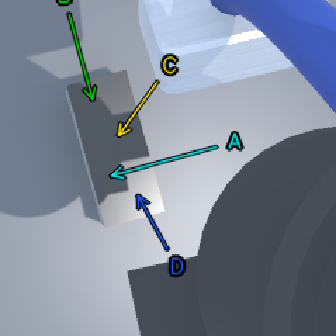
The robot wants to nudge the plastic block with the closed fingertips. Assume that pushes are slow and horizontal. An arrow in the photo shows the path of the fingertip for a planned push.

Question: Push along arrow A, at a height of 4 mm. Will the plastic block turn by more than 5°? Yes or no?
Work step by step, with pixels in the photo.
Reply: The push goes from (216, 146) to (111, 175).
In the photo, it goes mostly left.
The center of mass is at (113, 149).
The push's line passes below the center of mass.
Pushing left, below the center of mass, turns it clockwise.
Answer: Yes
